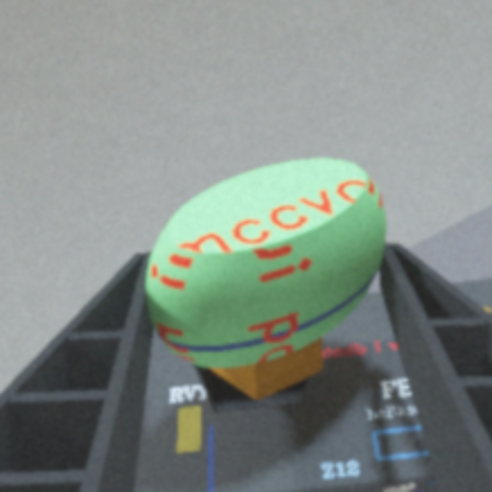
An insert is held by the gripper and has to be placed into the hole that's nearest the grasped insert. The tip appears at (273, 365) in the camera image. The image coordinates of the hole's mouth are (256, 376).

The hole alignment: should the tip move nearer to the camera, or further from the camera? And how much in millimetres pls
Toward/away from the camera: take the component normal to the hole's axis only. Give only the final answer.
Further, 4 mm
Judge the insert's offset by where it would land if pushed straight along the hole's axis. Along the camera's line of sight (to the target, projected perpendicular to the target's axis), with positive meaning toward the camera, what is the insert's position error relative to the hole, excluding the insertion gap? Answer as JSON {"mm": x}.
{"mm": 4}
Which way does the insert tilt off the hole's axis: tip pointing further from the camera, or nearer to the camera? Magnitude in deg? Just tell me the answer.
Further, 1 degree
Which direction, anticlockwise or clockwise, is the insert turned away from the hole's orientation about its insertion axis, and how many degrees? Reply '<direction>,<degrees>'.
anticlockwise,27
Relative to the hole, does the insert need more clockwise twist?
Yes.
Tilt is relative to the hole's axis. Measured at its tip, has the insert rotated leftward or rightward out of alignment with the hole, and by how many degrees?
Leftward, 6°
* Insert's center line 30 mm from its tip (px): (270, 218)
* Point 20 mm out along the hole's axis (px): (239, 288)
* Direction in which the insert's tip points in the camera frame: [0.05, 0.88, 0.47]
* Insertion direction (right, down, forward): [0.16, 0.87, 0.47]
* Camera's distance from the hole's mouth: 16.4 cm
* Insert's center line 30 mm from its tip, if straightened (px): (247, 220)
